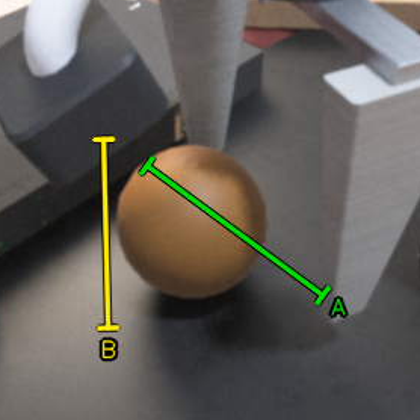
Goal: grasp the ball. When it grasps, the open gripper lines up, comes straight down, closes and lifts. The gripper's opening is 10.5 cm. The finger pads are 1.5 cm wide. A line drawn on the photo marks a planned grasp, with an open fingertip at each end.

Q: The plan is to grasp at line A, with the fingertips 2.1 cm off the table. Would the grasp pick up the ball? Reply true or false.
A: true
